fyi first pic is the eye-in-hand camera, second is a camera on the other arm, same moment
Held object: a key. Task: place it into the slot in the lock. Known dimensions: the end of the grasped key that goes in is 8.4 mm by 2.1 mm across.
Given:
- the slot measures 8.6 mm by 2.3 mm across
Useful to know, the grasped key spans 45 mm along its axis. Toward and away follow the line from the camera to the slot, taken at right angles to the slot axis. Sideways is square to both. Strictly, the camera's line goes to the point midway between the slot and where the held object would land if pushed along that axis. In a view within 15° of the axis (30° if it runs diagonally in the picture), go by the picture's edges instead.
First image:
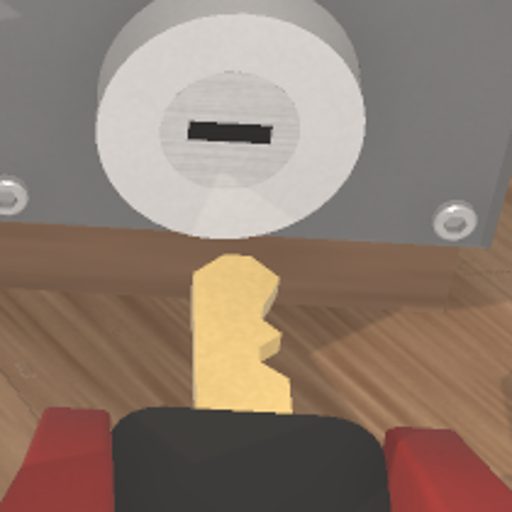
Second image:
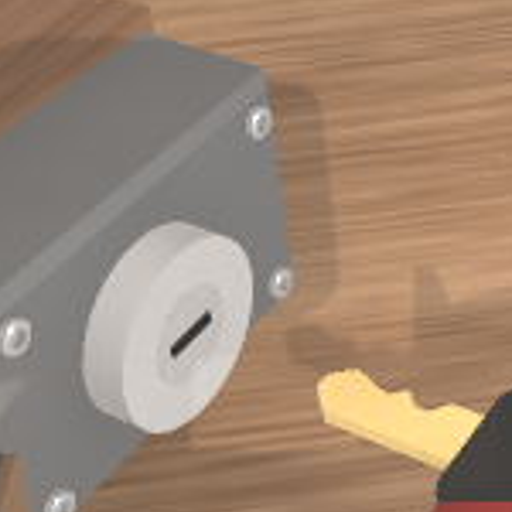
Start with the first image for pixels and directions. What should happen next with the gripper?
It's lined up and straight, so push it straight in.
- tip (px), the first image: x=236, y=264
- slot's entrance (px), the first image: x=229, y=132
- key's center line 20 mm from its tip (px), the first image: x=242, y=408
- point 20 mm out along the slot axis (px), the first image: x=235, y=254
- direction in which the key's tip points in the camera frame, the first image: [0.05, -0.74, 0.68]
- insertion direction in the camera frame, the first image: [0.05, -0.74, 0.68]
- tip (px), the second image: x=322, y=386
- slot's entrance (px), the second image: x=191, y=334
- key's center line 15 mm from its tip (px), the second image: x=422, y=426
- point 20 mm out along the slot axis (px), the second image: x=313, y=383
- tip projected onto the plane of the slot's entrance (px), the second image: x=191, y=334
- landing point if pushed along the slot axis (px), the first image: x=230, y=132
